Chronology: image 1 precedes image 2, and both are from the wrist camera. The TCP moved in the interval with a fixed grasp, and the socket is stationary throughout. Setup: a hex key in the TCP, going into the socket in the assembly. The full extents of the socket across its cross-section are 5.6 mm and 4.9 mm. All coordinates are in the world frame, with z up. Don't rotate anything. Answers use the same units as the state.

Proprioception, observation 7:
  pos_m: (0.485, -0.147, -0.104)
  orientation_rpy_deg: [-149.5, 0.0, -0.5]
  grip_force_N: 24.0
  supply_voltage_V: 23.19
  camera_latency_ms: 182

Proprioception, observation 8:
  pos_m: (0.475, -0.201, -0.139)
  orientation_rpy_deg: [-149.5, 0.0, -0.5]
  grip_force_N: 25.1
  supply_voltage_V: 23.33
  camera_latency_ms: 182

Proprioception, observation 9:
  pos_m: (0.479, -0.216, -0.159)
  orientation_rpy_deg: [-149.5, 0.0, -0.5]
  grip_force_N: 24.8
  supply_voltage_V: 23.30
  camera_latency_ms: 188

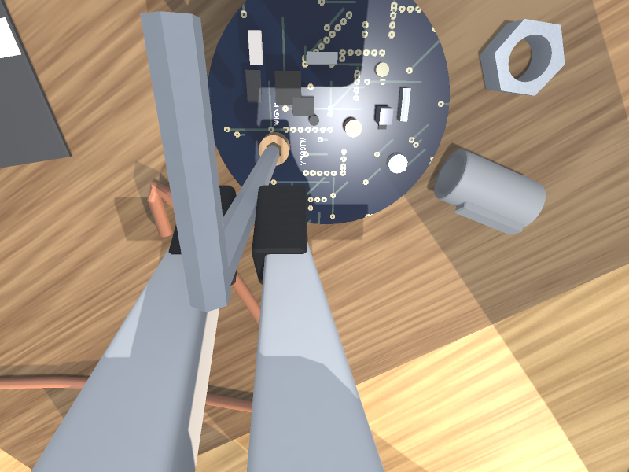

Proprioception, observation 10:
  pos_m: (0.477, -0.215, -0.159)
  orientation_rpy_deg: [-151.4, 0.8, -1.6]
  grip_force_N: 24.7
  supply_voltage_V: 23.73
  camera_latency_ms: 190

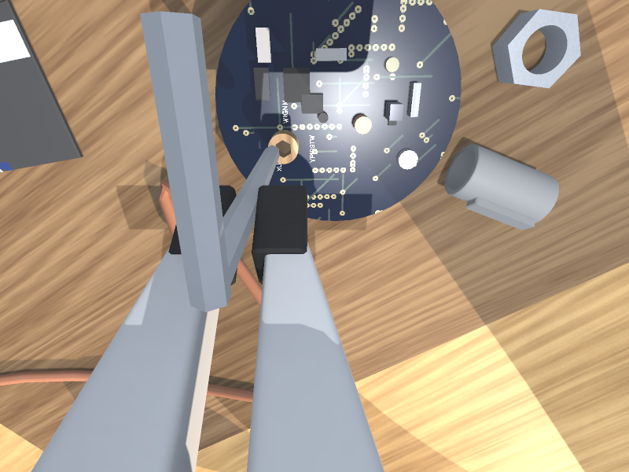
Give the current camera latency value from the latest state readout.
190 ms

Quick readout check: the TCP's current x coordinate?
0.477 m
